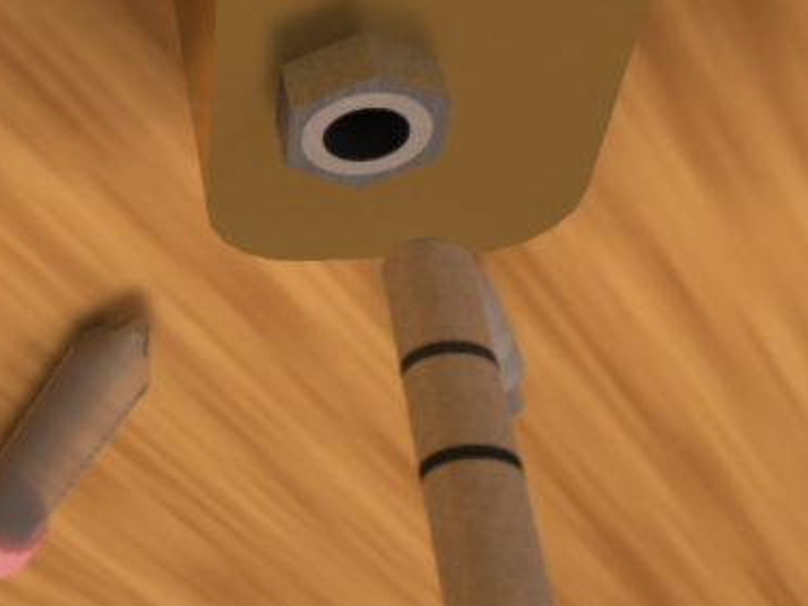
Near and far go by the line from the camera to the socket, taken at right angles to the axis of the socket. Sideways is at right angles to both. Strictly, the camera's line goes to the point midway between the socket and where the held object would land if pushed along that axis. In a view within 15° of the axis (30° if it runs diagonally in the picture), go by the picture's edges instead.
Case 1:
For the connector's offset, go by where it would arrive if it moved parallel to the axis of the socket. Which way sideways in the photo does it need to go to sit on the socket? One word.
left
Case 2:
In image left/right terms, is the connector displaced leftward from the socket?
No
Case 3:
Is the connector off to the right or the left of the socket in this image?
The right
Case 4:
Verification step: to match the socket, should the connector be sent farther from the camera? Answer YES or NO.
YES
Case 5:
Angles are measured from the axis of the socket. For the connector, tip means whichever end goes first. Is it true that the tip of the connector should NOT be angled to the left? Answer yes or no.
no
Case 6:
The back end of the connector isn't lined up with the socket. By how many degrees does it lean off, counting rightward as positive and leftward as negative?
-3°
